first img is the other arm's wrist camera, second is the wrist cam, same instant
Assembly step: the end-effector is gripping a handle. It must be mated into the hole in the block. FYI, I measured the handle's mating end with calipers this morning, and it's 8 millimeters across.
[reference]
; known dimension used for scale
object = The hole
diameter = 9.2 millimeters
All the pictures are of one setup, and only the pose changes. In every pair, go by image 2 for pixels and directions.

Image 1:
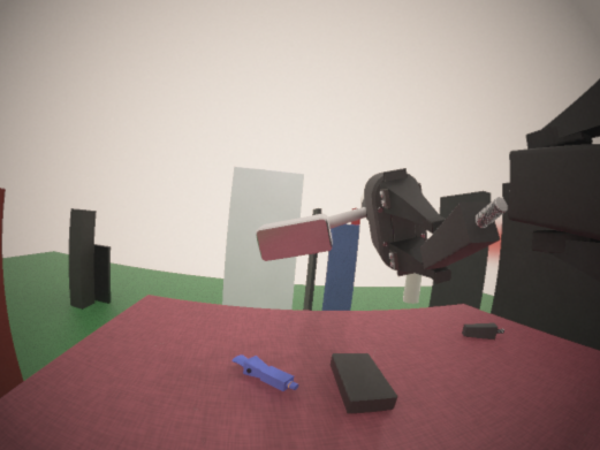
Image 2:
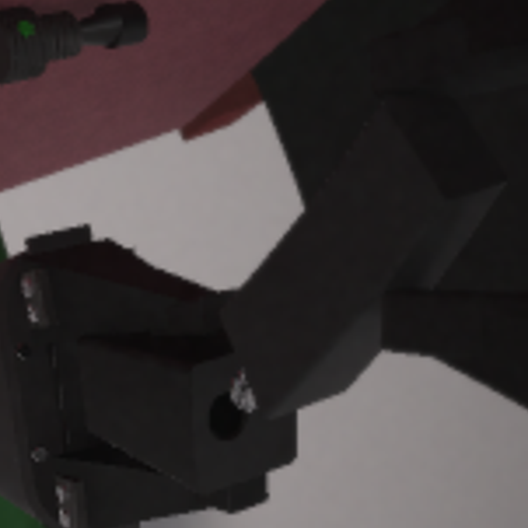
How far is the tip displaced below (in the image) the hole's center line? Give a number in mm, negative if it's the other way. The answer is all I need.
-5.2

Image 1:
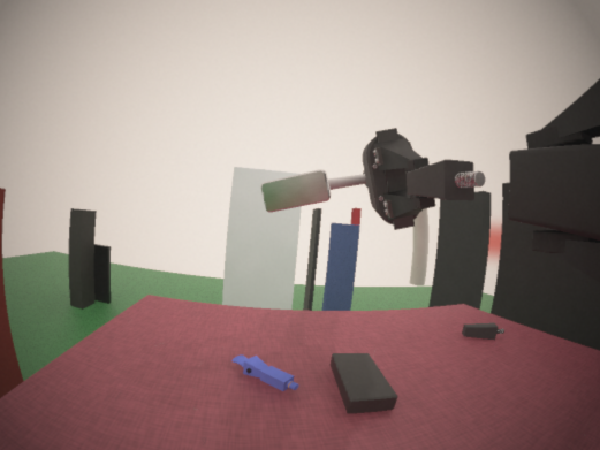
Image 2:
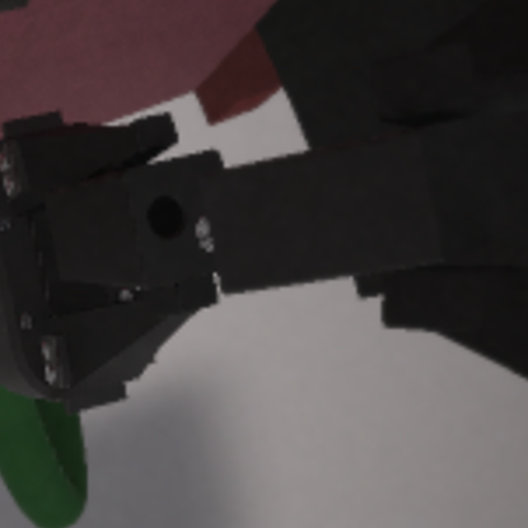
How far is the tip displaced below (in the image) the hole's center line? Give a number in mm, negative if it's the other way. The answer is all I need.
+4.4

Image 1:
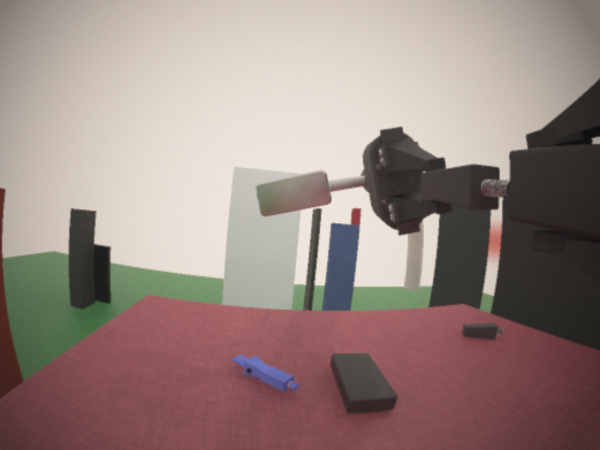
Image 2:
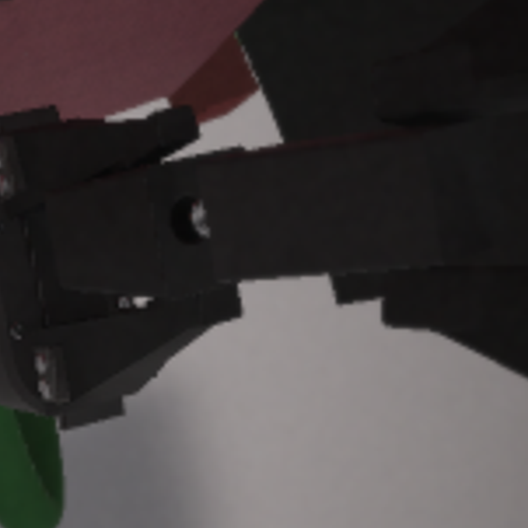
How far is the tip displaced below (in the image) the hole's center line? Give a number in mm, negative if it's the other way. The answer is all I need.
0.0

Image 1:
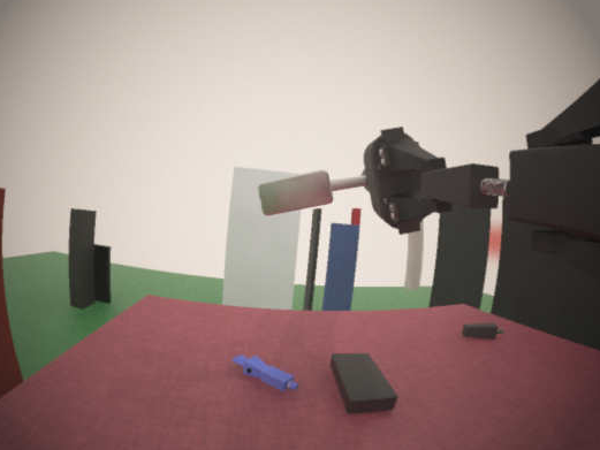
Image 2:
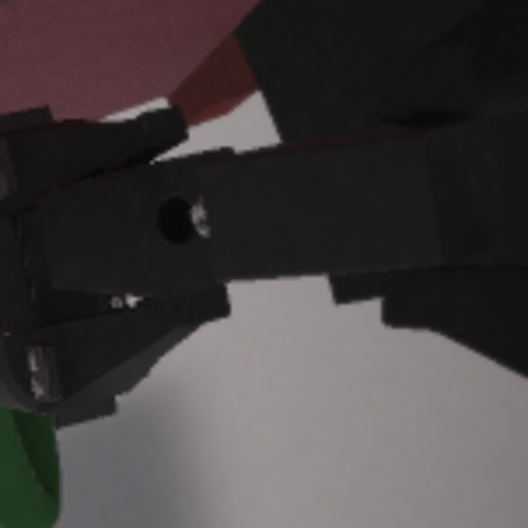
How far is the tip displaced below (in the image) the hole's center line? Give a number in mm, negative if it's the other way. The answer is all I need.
+0.3

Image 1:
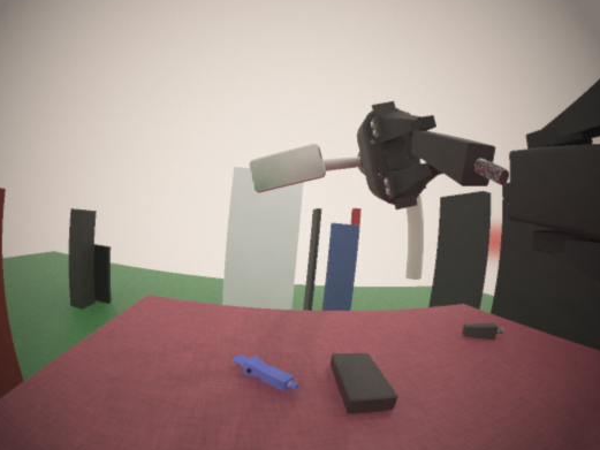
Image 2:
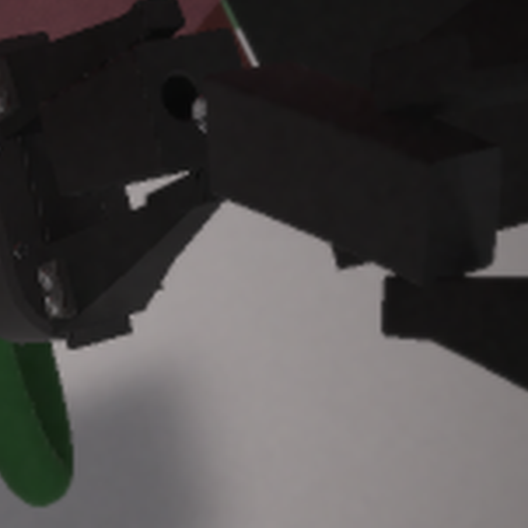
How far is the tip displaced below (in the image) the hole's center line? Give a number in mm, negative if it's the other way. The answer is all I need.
+4.8

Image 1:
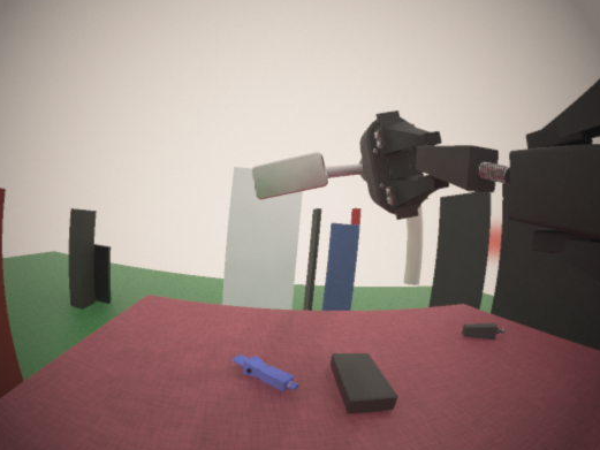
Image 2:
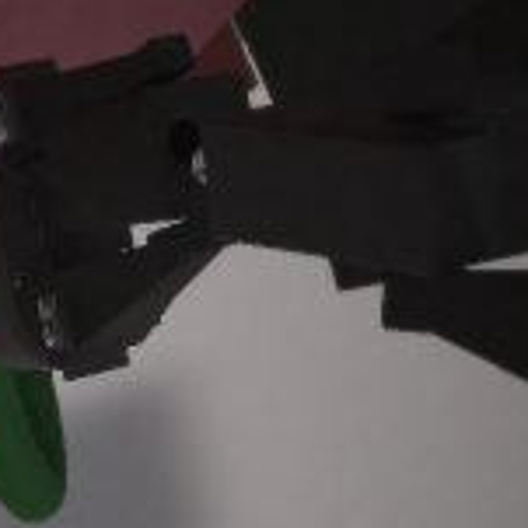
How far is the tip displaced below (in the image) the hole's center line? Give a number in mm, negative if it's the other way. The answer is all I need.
+5.6
